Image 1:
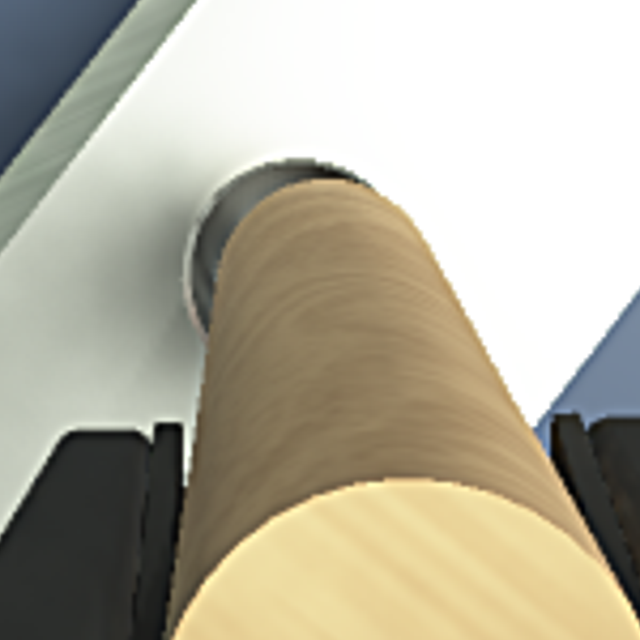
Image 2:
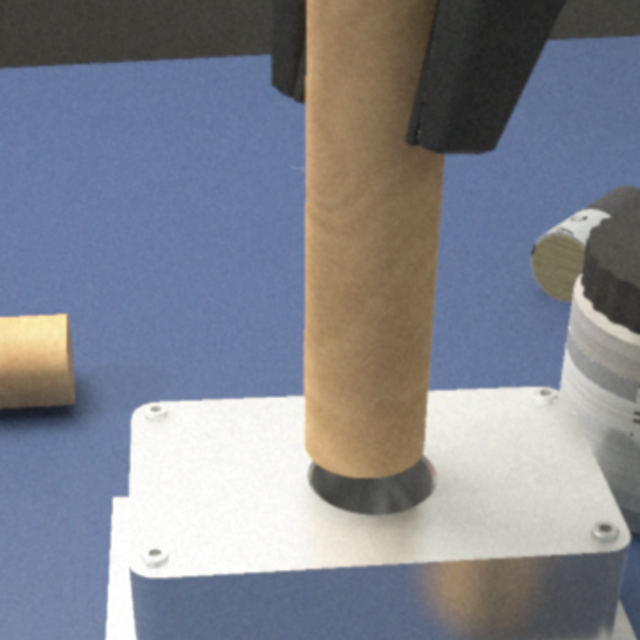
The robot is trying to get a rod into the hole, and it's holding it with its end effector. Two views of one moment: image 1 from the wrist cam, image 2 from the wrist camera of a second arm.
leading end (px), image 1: [328, 292]
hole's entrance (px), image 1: [299, 276]
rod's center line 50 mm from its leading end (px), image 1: [351, 416]
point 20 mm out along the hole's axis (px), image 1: [303, 313]
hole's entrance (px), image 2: [372, 475]
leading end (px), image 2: [364, 442]
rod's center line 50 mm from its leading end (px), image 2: [372, 232]
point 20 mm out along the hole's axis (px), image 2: [375, 398]
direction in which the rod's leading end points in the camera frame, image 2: [-0.03, 0.82, 0.57]
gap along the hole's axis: 6.8 mm
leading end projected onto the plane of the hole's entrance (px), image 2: [363, 468]
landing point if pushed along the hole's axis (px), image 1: [326, 280]
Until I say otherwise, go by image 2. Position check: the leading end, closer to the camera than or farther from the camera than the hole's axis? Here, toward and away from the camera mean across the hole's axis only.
farther
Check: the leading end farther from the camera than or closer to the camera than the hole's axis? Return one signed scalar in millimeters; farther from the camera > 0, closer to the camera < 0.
2.6
